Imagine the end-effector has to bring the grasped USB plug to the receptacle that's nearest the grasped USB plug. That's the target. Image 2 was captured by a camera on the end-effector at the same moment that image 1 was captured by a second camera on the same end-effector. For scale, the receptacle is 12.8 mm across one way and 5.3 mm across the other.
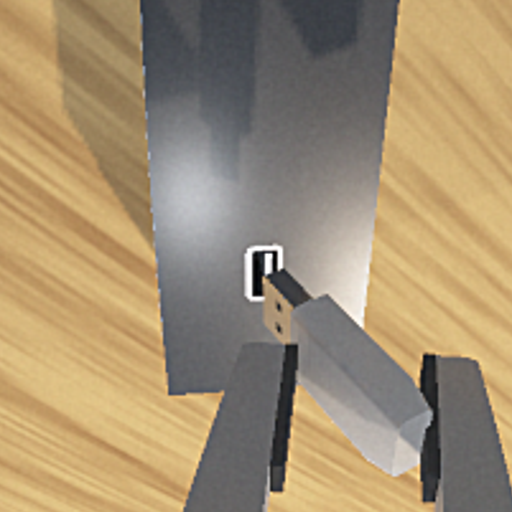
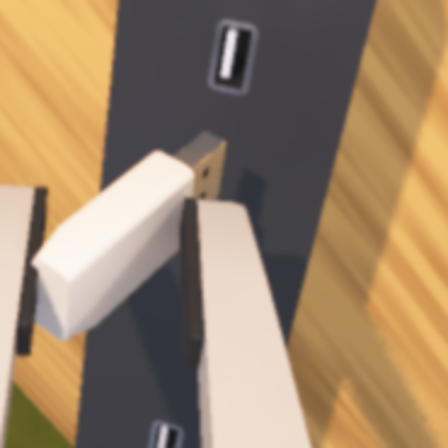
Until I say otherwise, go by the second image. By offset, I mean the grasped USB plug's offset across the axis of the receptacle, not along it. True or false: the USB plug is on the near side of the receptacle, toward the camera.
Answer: False
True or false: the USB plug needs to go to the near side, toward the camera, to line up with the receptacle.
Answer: True
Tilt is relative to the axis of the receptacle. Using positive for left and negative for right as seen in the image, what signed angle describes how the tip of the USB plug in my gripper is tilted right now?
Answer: -23.6°
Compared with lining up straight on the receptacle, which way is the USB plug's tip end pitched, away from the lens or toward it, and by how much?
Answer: Toward the lens, 4.3°
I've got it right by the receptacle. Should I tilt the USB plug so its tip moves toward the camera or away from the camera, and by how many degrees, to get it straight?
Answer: Tip away from the camera, 4.3°
